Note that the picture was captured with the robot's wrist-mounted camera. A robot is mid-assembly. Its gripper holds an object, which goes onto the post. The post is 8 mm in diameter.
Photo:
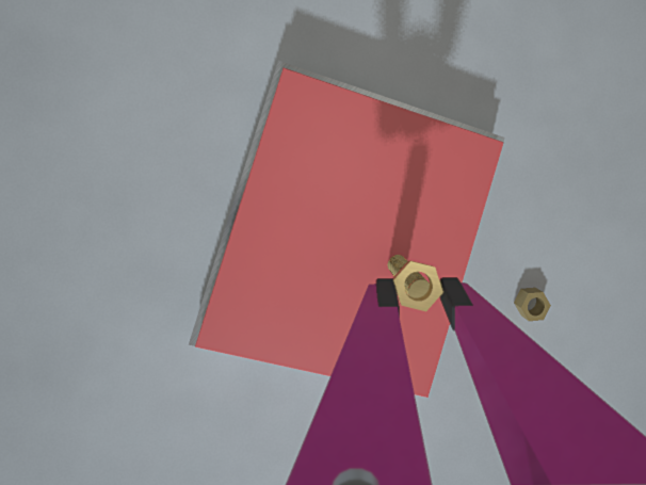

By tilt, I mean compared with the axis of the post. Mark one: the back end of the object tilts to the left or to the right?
left

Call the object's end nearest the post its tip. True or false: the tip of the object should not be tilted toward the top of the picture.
False

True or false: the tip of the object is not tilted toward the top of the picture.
True

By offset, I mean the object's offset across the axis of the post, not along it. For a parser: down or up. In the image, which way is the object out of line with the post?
up

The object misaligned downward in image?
No

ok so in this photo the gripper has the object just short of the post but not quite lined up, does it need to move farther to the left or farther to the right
farther to the right
